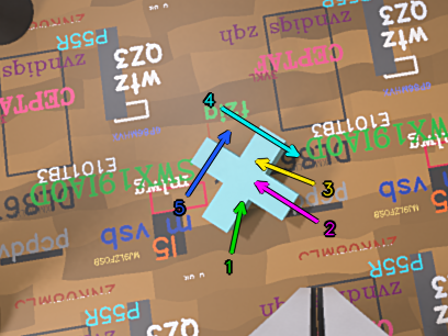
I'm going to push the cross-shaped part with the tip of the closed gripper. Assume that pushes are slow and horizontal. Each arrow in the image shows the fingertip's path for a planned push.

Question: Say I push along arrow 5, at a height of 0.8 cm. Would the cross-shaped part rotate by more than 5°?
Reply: Yes
